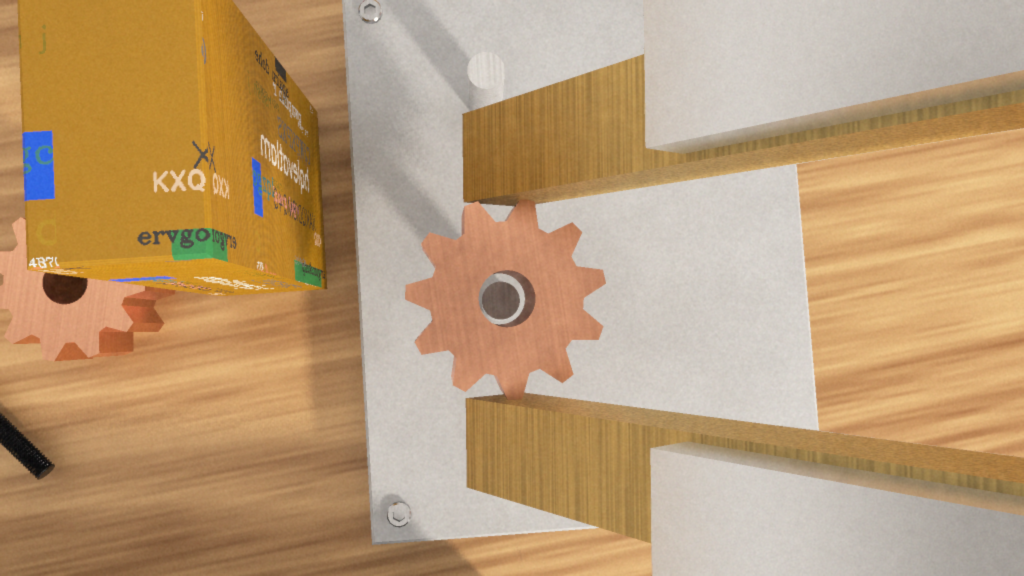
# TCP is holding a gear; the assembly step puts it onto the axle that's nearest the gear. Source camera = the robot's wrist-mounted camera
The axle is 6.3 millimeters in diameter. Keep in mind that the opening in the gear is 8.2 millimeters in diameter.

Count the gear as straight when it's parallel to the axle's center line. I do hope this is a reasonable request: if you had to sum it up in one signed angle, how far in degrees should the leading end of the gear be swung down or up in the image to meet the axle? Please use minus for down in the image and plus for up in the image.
-2°
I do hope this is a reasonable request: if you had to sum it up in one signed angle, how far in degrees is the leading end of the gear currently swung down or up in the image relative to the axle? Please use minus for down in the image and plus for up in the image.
+2°
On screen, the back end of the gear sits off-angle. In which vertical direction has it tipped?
Down
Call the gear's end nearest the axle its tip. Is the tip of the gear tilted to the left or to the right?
The tip is tilted to the left.
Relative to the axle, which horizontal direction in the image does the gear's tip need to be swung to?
Right
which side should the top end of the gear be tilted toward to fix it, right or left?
left
